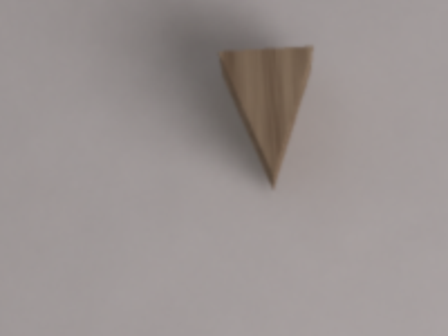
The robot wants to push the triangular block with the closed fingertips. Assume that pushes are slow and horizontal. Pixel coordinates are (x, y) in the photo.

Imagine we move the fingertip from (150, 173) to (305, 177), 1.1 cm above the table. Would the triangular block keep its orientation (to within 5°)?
No.
